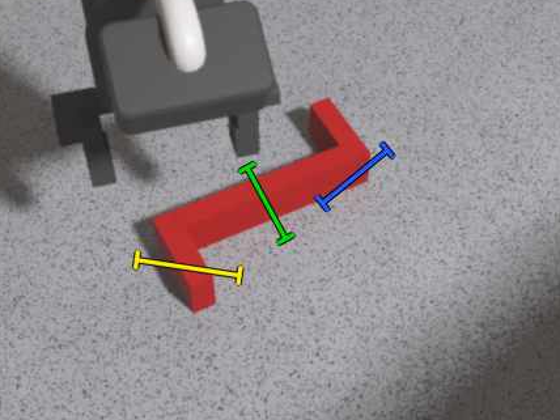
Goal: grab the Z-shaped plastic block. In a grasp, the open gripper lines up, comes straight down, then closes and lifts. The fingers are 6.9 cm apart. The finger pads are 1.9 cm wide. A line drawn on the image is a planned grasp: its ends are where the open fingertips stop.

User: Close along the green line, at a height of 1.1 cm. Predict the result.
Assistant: It's held firmly, and lifts cleanly.
